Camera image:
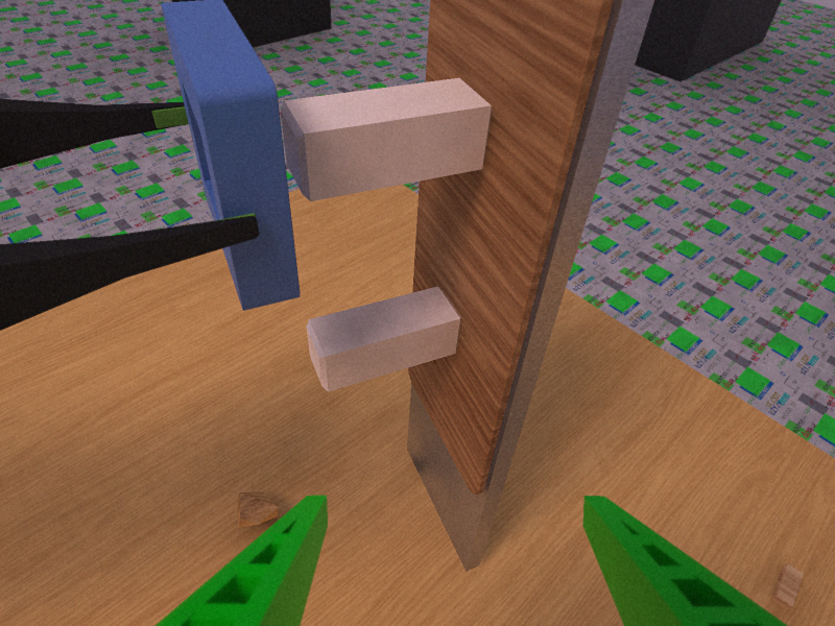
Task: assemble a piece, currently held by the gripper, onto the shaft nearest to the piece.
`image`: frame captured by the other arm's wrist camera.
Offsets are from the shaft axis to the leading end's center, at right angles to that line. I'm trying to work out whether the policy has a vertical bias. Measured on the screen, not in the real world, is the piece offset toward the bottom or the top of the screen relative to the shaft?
Top
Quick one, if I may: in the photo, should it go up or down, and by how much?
Down, 2 mm
